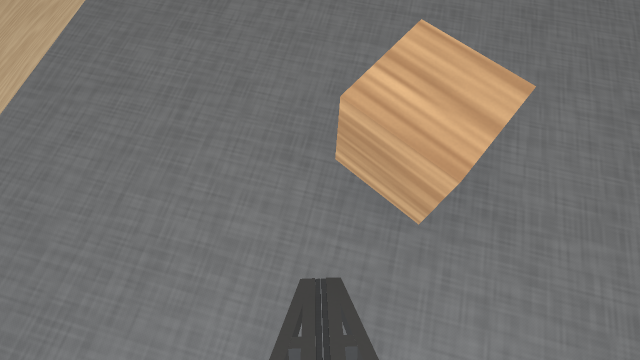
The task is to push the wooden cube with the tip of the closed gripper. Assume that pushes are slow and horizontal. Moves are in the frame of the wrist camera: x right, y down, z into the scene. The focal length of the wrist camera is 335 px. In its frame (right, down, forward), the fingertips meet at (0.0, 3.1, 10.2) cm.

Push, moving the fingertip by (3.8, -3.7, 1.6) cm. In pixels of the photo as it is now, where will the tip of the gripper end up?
(428, 162)

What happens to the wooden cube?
It slides, and turns counterclockwise by about 30° (seen from above).

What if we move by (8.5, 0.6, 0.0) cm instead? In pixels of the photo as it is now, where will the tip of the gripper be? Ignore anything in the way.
(601, 303)

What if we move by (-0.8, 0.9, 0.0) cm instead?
(294, 313)
